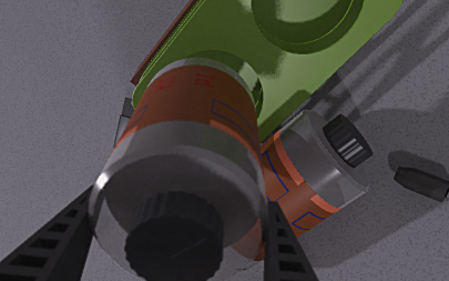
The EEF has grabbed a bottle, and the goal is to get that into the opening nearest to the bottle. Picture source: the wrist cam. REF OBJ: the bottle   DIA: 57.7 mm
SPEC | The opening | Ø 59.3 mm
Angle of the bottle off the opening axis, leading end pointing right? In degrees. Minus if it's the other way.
0.8
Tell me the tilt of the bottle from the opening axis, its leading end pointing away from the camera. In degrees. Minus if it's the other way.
1.4
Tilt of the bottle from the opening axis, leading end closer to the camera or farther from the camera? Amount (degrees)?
Farther, 1.4 degrees
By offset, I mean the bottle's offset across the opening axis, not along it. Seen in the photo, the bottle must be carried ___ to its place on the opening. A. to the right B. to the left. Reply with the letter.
A
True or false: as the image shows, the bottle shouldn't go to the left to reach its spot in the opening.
True
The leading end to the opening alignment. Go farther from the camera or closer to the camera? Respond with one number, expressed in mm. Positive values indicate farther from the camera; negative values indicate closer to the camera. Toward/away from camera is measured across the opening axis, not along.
5.4
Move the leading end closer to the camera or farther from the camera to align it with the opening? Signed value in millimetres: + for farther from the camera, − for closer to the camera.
5.4
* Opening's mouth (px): (213, 100)
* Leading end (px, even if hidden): (199, 112)
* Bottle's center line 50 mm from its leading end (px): (190, 161)
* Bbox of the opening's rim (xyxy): [162, 50, 263, 144]
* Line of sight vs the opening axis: 22.9 degrees
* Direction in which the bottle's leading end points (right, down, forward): [0.00, -0.52, 0.85]
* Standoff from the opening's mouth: 30.5 mm
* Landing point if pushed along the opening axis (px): (202, 90)
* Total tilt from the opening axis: 1.6 degrees
